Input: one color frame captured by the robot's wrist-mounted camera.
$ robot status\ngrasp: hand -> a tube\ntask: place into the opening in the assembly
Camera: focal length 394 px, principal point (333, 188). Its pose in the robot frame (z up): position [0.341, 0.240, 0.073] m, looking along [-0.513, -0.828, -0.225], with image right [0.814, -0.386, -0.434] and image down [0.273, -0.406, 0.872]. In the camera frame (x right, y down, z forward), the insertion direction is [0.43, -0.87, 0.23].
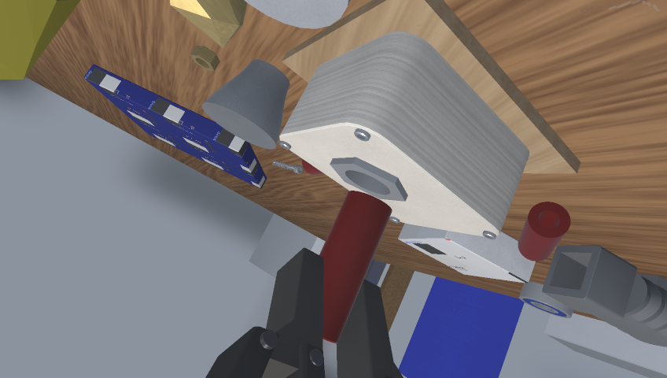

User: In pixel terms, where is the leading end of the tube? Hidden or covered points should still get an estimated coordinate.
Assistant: (369, 202)
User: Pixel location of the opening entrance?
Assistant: (367, 182)
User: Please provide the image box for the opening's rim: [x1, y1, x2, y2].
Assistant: [345, 170, 390, 194]
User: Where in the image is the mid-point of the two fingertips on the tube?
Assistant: (329, 280)
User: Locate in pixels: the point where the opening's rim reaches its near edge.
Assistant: (370, 176)
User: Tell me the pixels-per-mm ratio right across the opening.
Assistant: 2.5
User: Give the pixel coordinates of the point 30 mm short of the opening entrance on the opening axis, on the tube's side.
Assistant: (334, 252)
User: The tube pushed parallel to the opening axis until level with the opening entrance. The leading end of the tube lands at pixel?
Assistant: (376, 187)
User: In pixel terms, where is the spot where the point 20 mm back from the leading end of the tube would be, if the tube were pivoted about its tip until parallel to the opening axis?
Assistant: (347, 248)
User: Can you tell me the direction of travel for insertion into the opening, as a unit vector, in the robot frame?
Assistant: [0.00, 0.00, -1.00]
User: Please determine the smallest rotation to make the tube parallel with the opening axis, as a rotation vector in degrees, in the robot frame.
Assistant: [1, -2, 0]
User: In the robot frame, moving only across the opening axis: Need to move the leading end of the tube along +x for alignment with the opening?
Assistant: No
